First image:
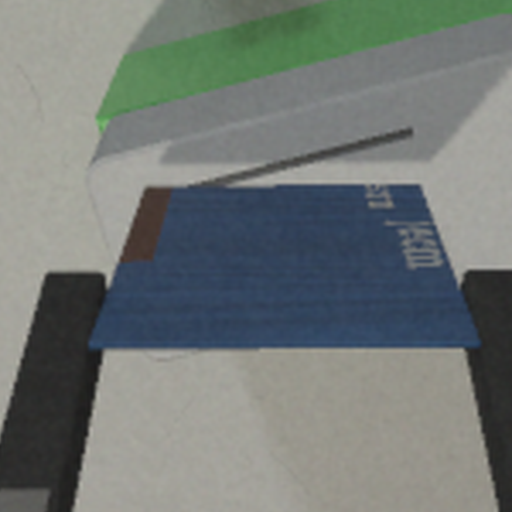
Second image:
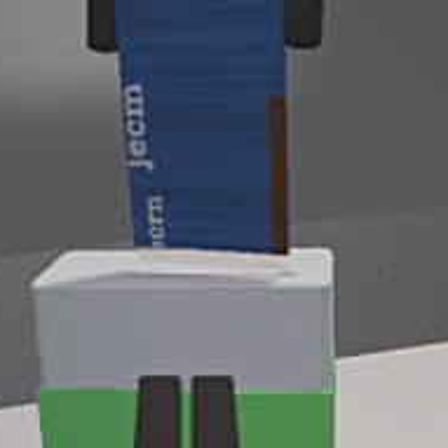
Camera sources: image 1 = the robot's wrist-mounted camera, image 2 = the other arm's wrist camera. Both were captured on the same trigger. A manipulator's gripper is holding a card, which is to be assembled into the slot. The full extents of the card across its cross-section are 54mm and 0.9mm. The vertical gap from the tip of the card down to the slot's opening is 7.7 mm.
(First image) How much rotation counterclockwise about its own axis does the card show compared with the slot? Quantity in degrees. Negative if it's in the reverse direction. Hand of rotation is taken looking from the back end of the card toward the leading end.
-15
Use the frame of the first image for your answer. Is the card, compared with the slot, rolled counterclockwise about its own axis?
no
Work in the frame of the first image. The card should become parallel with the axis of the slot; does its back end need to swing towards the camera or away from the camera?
away
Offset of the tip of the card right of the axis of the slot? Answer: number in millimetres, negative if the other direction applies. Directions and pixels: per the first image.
0
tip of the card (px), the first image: (282, 187)
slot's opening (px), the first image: (279, 166)
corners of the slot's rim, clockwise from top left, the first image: (147, 195), (410, 127), (412, 137), (150, 205)
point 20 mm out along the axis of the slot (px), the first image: (281, 196)
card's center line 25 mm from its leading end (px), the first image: (283, 222)
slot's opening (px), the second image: (209, 275)
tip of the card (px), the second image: (209, 250)
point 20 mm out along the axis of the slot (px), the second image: (207, 214)
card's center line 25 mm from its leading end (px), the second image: (205, 174)
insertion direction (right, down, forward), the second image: [0.05, 0.94, 0.34]
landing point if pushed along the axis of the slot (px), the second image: (210, 273)
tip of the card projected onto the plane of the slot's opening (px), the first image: (282, 175)
